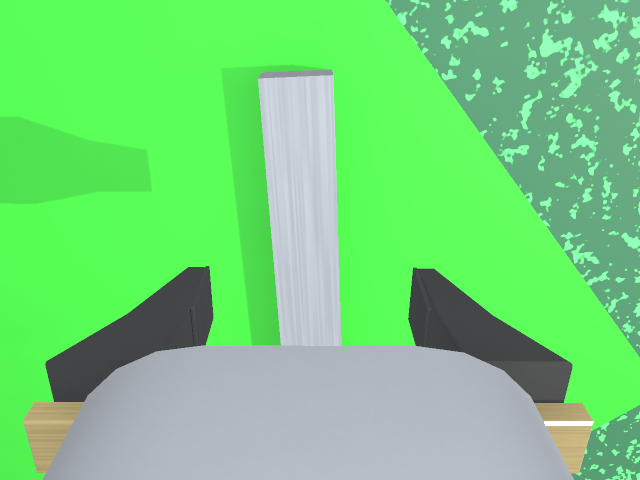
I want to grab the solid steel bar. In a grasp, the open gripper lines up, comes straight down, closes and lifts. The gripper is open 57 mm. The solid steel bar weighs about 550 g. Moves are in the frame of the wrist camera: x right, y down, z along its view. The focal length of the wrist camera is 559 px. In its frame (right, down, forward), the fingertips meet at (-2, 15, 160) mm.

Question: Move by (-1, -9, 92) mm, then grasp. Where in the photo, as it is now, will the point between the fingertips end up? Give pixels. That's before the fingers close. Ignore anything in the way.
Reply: (311, 253)

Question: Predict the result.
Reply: It's held firmly, and lifts cleanly.

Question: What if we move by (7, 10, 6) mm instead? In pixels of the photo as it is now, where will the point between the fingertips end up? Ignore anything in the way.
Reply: (334, 324)

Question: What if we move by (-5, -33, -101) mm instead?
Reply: (252, 76)

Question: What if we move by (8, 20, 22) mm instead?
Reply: (337, 348)

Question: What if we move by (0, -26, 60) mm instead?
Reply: (313, 212)
